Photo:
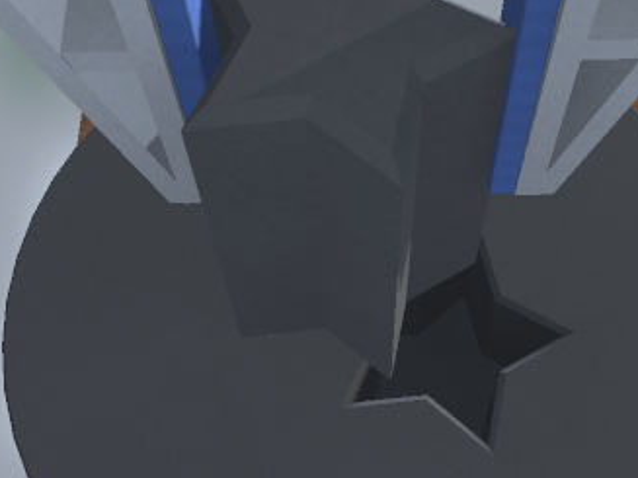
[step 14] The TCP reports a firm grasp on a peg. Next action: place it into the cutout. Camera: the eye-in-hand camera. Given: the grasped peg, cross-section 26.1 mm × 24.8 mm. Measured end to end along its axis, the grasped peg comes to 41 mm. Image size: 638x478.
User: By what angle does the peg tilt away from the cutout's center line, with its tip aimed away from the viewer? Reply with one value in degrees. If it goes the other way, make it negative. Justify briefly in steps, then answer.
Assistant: Tip at (347, 270)
30 mm back along its center line: (341, 113)
If it were straight, that would be at (339, 113)
The difference has a component of 0.2 px away from the viewer
At about 10.18 px/mm, that's 0.2 / 10.18 = 0.0 mm
Its tail end leans asin(0.0 / 30) = 0° that way
Answer: 0

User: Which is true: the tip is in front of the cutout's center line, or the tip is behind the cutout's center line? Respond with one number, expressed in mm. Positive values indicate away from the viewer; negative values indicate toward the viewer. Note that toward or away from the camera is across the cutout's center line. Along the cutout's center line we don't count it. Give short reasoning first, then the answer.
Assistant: Tip at (347, 270), cutout at (445, 333)
Gap along the axis ≈ 16.0 mm
Pushed straight in, it lands at (350, 326)
Its miss has a component of 0.9 px away from the viewer
Scale that way ≈ 7.62 px/mm
Offset = 0.9 / 7.62 = 0.1 mm
Answer: 0.1

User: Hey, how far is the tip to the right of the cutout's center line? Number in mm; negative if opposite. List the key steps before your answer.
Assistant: Tip at (347, 270), cutout at (445, 333)
Gap along the axis ≈ 16.0 mm
Pushed straight in, it lands at (350, 326)
Its miss has a component of 95.7 px to the left
Scale that way ≈ 8.21 px/mm
Offset = 95.7 / 8.21 = 11.7 mm
Answer: -11.7

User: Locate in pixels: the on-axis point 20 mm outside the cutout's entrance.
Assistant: (457, 261)

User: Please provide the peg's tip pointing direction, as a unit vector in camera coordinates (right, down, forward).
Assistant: [0.00, 0.45, 0.89]
